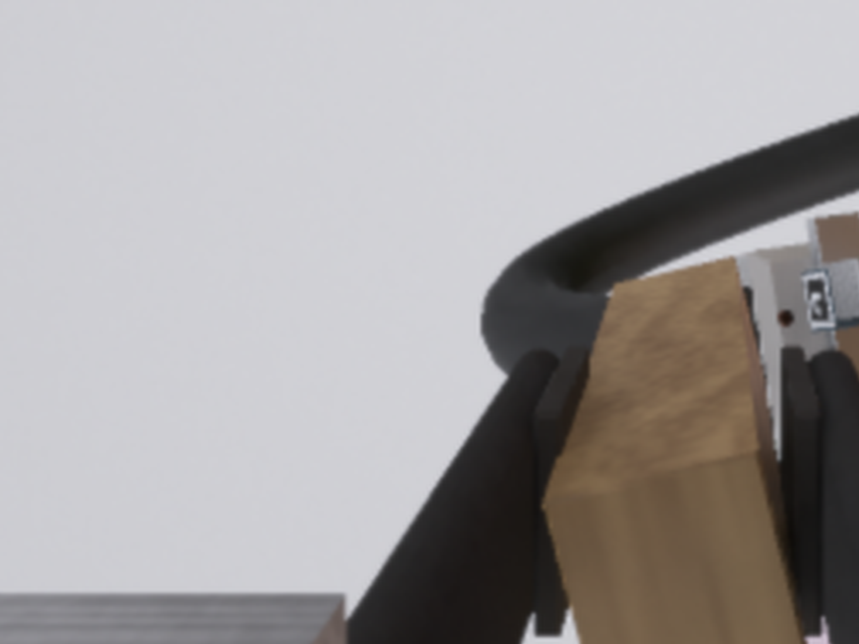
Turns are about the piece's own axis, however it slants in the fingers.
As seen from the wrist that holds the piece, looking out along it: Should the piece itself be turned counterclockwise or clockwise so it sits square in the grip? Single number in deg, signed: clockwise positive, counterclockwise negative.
+14

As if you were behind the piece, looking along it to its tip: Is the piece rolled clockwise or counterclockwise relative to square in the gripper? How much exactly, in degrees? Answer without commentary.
Counterclockwise, 14°

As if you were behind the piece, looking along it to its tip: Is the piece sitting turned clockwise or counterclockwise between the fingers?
Counterclockwise

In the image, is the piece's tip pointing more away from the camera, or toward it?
Away
